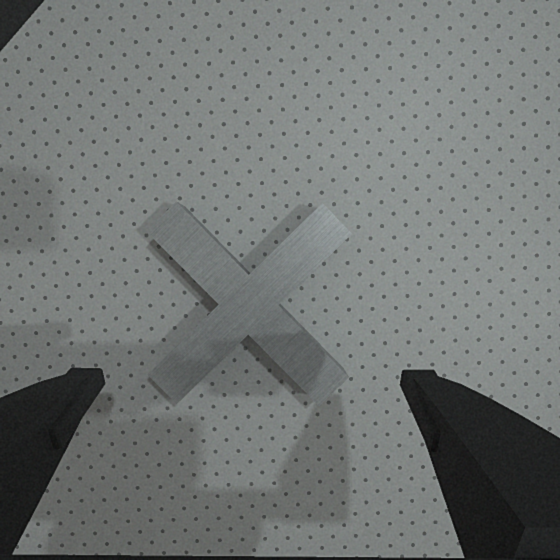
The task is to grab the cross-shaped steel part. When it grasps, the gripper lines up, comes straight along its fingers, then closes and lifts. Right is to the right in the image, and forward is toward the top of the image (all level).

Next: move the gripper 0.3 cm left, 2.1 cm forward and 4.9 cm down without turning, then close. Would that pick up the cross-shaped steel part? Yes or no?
Yes

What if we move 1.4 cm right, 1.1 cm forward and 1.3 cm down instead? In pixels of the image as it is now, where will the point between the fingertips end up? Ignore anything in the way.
[292, 337]

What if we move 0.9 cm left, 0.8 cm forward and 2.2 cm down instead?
[232, 340]

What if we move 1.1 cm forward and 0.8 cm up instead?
[249, 348]
